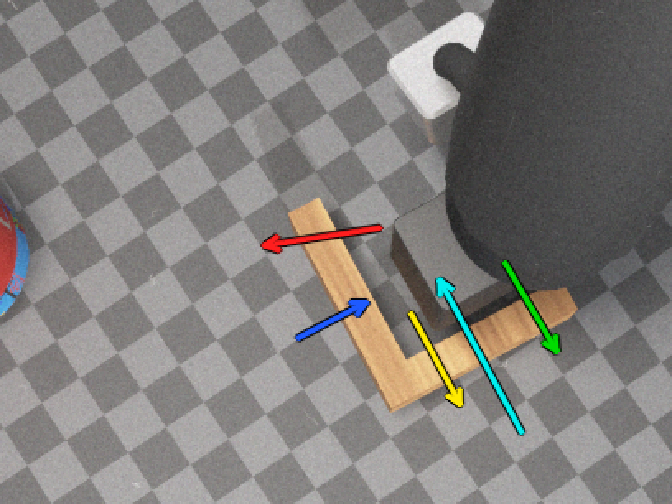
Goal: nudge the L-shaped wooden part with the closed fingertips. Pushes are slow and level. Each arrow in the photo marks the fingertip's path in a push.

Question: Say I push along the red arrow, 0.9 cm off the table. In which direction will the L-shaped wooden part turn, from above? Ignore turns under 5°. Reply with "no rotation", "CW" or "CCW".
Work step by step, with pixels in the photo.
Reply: The push goes from [379, 227] to [264, 245].
In the photo, it goes mostly left.
The center of mass is at [414, 321].
The push's line passes above the center of mass.
Pushing left, above the center of mass, turns it counterclockwise.
Answer: CCW
